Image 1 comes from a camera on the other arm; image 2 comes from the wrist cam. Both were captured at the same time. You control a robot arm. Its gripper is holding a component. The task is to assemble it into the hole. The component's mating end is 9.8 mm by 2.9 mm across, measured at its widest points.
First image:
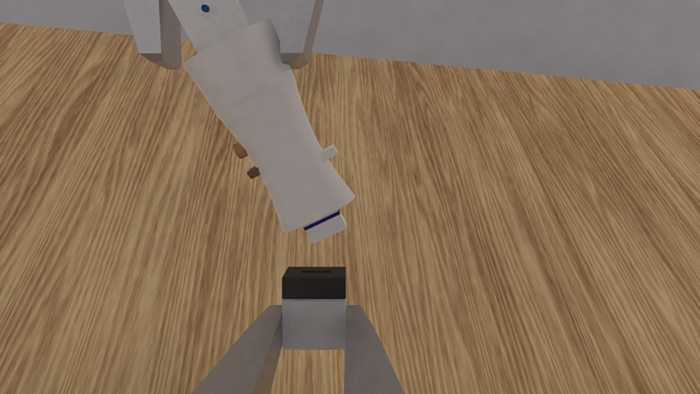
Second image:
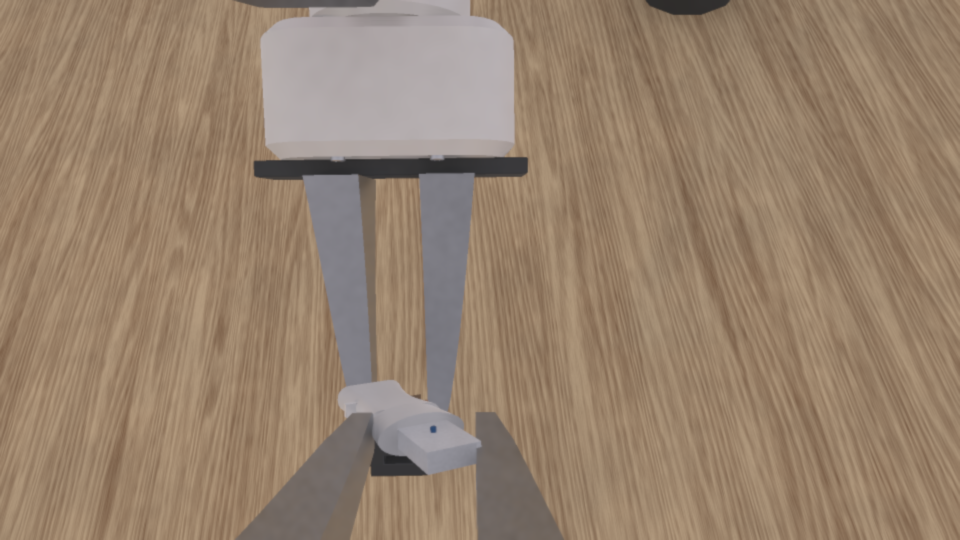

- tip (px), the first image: (330, 234)
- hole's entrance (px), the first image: (315, 271)
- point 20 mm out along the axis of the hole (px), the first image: (314, 213)
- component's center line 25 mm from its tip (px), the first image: (283, 147)
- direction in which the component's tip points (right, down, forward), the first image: [0.44, 0.86, 0.27]
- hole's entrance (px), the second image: (398, 459)
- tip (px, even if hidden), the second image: (364, 391)
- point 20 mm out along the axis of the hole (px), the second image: (391, 492)
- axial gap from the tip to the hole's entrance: 19.6 mm
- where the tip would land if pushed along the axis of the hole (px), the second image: (374, 367)
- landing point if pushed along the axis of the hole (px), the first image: (330, 308)
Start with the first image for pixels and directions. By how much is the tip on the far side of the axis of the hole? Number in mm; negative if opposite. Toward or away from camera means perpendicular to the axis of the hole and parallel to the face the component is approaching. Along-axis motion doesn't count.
-37.2
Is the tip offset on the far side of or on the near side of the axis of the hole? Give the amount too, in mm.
37.2 mm to the near side
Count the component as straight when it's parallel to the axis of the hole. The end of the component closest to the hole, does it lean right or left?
It leans right.
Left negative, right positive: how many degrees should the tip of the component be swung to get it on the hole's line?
-27°
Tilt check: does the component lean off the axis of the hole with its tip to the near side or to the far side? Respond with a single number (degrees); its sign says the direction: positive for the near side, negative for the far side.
-10
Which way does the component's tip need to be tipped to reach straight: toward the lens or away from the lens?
Toward the lens, by 10°.
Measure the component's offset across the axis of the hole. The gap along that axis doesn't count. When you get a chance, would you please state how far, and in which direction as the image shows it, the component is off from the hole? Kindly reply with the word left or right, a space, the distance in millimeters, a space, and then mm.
right 4.4 mm
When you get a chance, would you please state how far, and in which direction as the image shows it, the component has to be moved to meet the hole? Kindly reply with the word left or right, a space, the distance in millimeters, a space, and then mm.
left 4.4 mm
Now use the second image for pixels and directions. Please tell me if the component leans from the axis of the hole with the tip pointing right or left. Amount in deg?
21° left
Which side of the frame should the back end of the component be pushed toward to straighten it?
Left
